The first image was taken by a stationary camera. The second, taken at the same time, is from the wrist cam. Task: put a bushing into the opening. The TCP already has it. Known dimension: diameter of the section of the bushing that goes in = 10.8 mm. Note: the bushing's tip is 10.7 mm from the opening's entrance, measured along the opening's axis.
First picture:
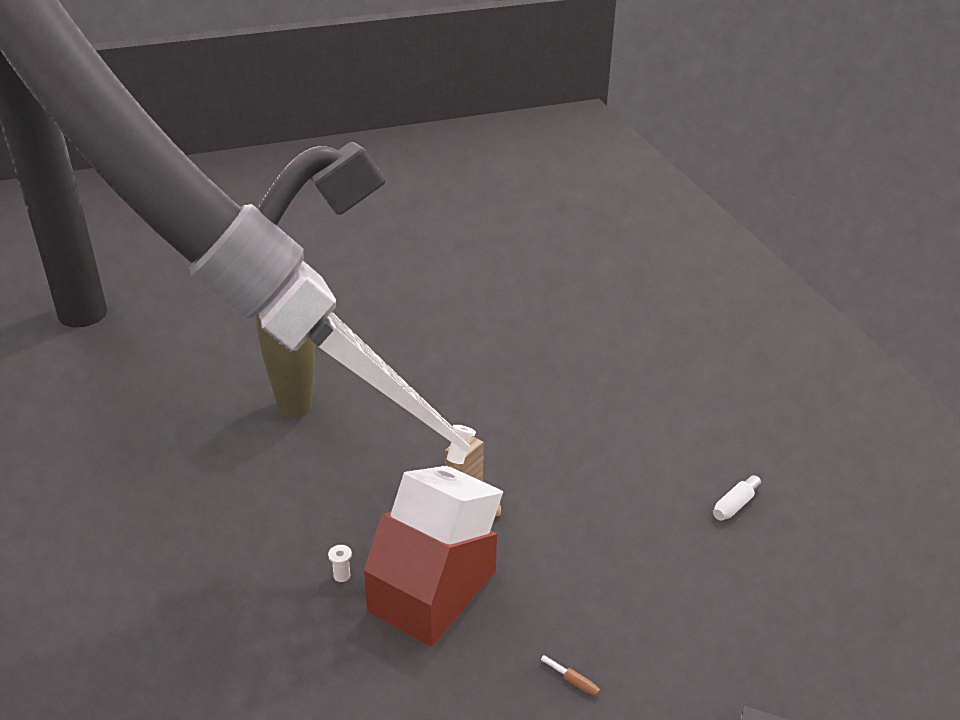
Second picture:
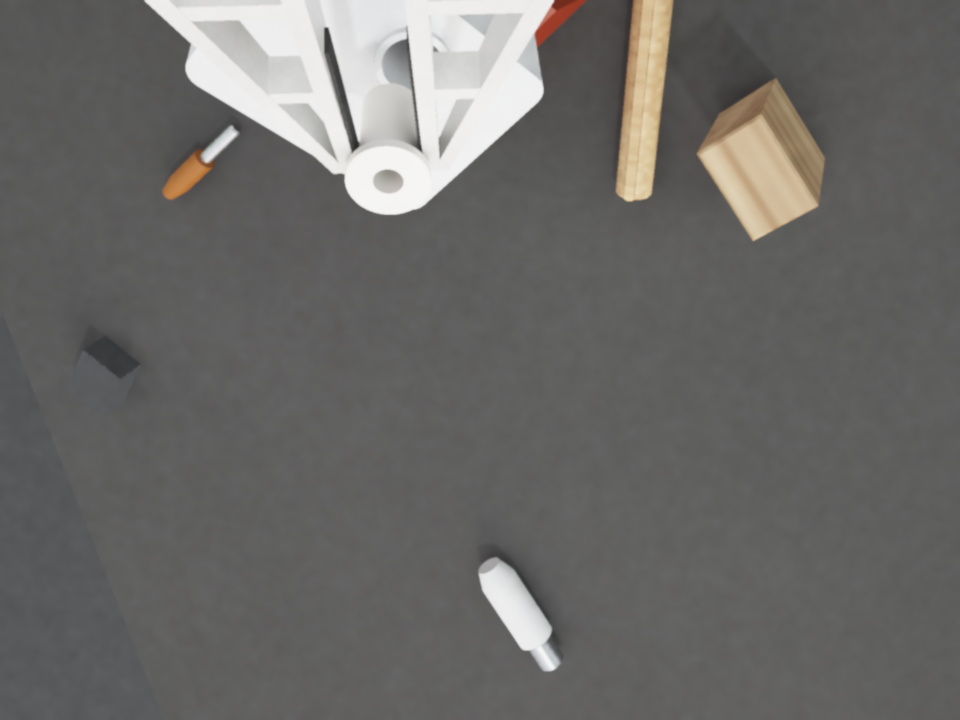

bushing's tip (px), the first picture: (455, 460)
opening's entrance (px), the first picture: (445, 474)
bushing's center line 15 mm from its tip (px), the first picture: (461, 438)
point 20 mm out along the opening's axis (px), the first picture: (455, 444)
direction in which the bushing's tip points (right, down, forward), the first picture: [-0.28, 0.95, 0.16]
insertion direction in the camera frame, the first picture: [-0.31, 0.94, 0.13]
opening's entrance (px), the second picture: (413, 66)
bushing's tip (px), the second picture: (391, 108)
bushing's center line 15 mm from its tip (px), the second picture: (389, 159)
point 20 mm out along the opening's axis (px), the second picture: (413, 133)
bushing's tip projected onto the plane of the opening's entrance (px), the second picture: (391, 74)
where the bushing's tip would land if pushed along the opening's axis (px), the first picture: (449, 476)

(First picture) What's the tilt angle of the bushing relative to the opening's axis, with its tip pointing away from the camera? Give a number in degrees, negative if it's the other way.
+1

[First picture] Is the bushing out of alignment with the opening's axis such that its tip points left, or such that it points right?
right

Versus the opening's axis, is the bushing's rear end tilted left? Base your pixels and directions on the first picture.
yes

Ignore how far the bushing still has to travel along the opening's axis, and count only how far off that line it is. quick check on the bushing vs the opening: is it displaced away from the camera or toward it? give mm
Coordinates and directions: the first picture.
toward the camera, 3.6 mm

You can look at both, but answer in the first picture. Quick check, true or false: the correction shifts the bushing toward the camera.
False
